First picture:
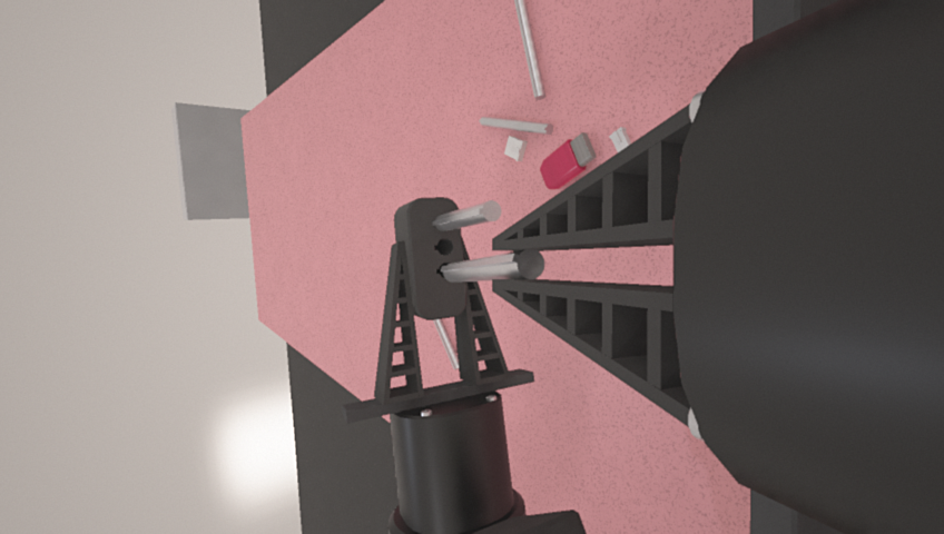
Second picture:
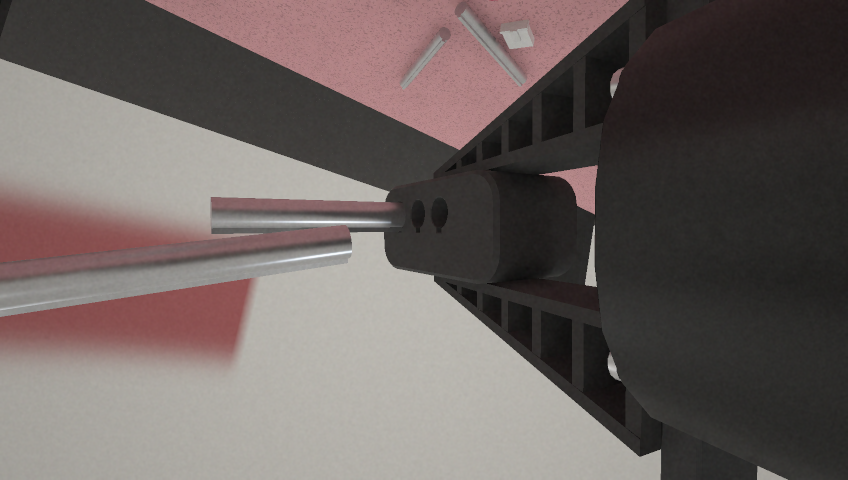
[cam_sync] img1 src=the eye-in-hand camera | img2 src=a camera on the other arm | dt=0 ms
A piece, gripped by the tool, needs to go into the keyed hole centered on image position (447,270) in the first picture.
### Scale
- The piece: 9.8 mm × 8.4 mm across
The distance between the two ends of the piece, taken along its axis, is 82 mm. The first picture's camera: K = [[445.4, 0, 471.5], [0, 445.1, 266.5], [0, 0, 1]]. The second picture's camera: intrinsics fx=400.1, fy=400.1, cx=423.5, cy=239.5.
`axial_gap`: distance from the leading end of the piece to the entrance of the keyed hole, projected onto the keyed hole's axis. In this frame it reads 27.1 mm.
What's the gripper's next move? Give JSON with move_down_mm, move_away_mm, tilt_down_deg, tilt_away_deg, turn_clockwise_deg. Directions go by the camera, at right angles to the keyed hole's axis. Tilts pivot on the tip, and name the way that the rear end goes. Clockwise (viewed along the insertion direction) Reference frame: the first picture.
{"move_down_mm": -0.8, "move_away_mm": 7.5, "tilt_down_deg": 2, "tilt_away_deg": 6, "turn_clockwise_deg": -24}

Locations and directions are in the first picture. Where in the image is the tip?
(452, 272)

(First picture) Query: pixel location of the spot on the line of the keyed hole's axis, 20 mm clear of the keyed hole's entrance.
(462, 271)

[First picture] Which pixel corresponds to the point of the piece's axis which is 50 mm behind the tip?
(490, 268)

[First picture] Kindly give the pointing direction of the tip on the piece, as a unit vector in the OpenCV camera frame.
[-0.30, 0.04, 0.95]

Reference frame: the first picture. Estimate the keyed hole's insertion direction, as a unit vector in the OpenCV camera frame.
[-0.40, -0.01, 0.91]

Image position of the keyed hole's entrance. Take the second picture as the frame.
(438, 212)

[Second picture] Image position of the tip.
(346, 241)

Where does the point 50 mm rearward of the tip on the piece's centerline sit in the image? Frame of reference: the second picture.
(93, 274)

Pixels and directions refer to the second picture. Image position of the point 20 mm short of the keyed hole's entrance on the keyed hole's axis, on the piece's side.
(373, 211)

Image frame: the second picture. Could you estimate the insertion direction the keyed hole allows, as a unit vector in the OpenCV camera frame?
[0.86, -0.02, 0.51]

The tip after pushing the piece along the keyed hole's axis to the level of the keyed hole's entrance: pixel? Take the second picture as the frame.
(438, 239)

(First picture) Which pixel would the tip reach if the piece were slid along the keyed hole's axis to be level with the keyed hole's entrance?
(433, 271)
